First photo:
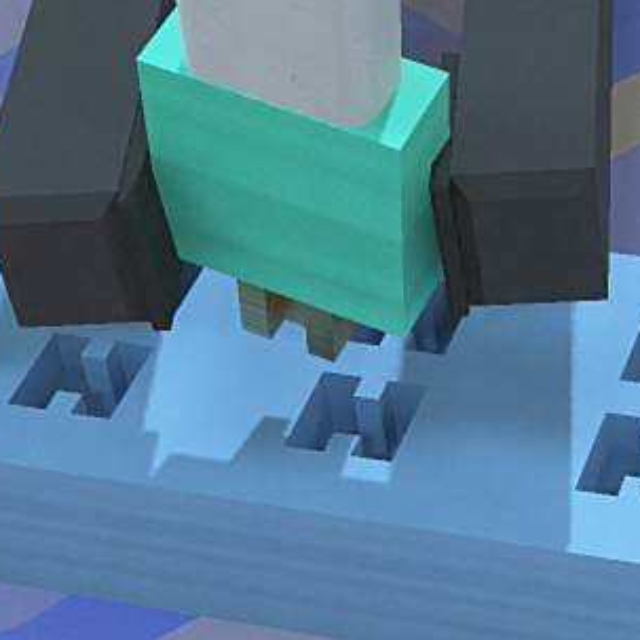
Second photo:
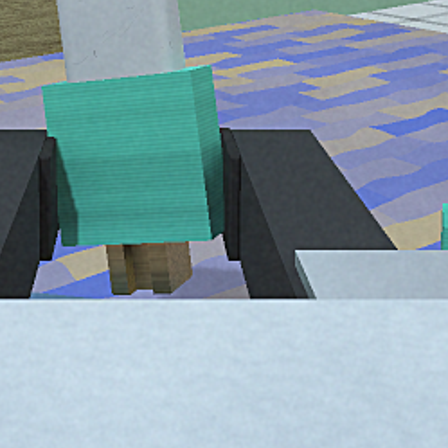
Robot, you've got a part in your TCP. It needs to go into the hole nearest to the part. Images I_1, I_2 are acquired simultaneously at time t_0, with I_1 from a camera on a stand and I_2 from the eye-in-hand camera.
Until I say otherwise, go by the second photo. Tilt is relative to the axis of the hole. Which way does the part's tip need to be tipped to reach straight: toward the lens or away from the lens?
Away from the lens, by 11°.
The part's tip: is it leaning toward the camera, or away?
toward
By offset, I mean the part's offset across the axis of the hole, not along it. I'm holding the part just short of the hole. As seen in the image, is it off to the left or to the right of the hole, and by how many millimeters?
To the right, 2.9 mm
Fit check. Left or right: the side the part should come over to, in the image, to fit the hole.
Left
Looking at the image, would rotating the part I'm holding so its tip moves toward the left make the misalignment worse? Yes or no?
No
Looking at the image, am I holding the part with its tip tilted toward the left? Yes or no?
No
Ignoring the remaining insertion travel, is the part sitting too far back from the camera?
No.
